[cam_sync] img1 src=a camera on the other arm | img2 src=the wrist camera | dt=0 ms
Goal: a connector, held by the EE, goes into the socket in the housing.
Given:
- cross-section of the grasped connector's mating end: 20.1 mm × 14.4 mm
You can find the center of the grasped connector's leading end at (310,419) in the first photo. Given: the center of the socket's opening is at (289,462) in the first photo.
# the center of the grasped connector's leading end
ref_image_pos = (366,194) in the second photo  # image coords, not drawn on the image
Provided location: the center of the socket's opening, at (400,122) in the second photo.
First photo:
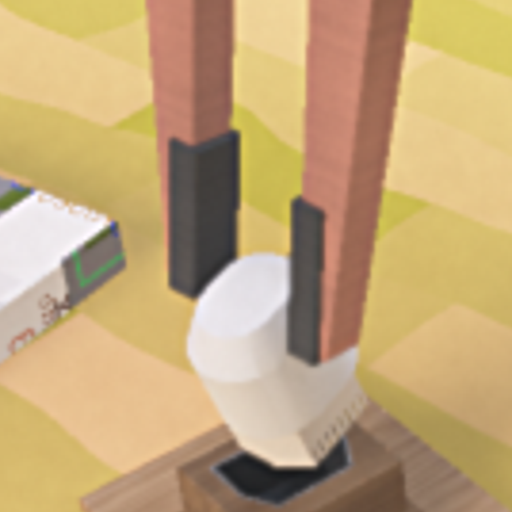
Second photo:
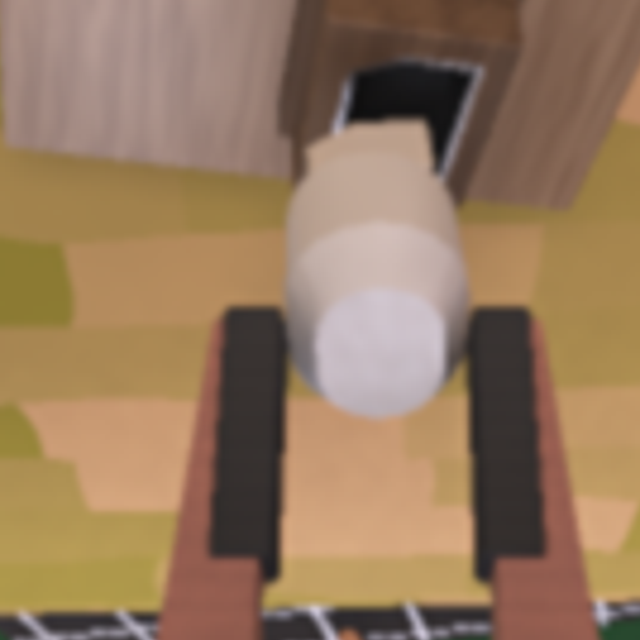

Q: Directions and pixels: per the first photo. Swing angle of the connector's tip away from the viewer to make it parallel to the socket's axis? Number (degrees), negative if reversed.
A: -10
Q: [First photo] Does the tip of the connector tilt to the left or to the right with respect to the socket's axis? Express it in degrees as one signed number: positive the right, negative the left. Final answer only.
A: 13
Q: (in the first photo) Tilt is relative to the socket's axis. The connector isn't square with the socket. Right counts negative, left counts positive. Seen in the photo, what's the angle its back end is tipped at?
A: 13°
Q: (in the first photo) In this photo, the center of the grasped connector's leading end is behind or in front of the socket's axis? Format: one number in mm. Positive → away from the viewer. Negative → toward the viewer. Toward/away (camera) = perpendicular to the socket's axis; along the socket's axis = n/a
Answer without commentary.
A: -2.2
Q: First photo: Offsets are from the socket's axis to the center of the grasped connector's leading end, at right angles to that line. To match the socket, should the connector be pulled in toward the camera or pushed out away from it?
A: Pushed out
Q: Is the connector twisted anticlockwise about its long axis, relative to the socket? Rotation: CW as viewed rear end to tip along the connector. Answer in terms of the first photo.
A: Yes
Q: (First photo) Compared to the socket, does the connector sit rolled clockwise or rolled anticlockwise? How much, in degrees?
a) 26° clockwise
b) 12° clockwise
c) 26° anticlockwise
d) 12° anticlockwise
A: d
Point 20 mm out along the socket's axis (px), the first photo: (276,371)
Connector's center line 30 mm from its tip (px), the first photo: (251,306)
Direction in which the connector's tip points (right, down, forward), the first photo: [0.25, 0.65, 0.72]
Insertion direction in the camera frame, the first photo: [0.05, 0.82, 0.58]
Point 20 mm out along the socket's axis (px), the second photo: (408,240)
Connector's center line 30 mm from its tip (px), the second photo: (379,339)
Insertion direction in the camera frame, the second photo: [-0.03, -0.80, 0.60]
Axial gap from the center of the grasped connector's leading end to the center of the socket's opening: 10.7 mm
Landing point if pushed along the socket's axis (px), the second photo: (364,134)
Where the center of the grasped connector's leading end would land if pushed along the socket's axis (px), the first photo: (316,467)
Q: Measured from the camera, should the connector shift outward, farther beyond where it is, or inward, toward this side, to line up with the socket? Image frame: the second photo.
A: Inward
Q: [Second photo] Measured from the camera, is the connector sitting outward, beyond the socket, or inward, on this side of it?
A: Outward
